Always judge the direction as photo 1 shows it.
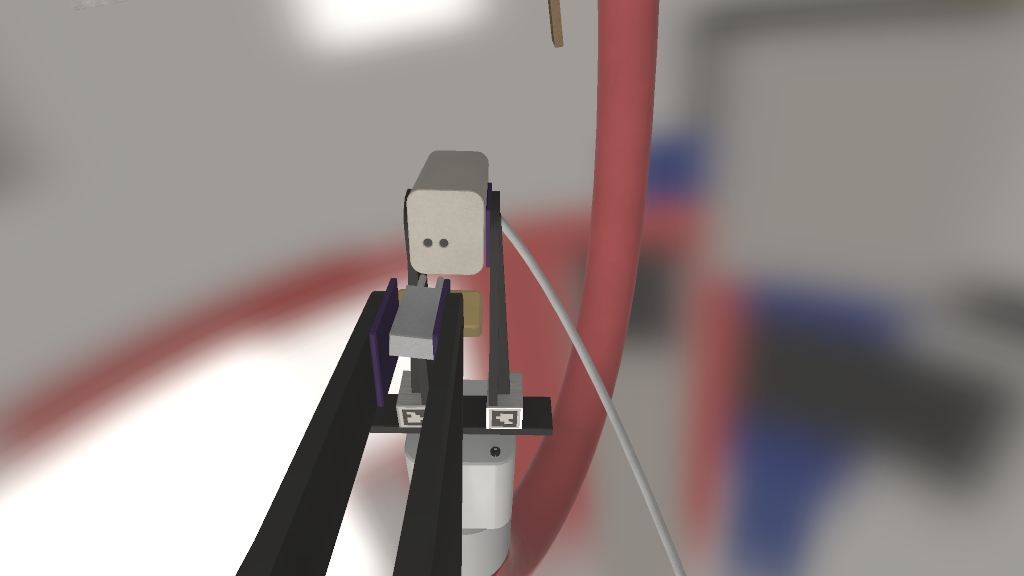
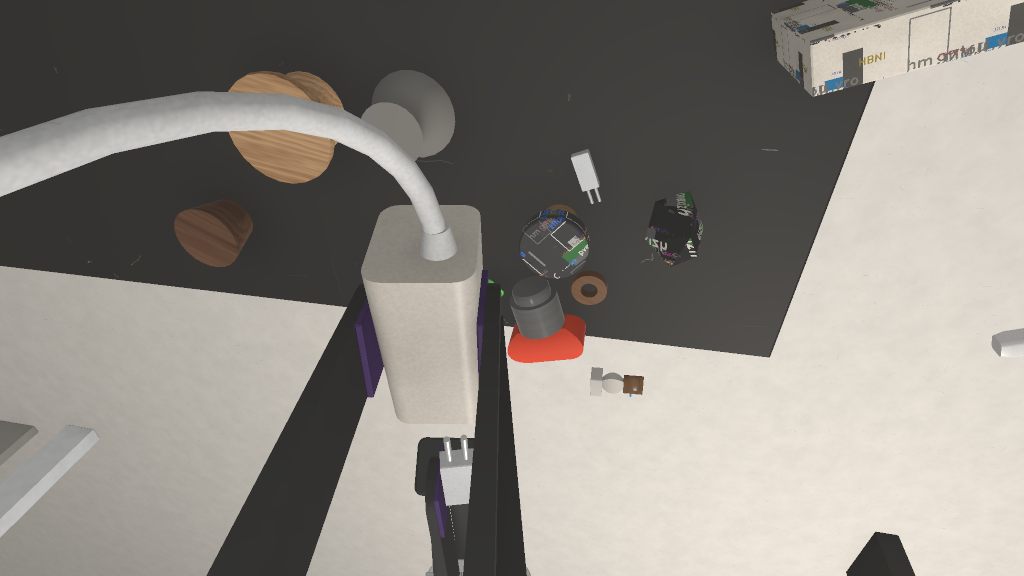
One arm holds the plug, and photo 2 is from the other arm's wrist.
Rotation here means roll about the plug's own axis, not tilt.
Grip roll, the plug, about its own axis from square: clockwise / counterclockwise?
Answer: Clockwise
